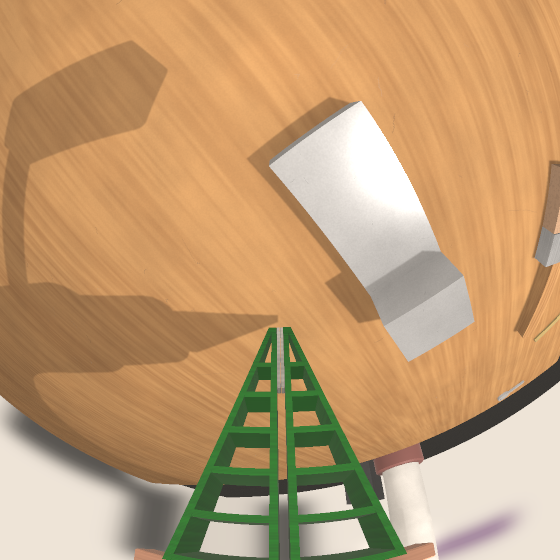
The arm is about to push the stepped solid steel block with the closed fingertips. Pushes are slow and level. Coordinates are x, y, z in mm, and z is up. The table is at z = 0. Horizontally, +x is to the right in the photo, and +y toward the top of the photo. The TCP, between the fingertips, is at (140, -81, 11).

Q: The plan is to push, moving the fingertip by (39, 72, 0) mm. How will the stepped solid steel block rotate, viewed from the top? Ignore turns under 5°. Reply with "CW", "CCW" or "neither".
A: CW

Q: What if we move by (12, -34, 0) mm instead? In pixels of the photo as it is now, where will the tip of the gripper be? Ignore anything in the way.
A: (298, 367)
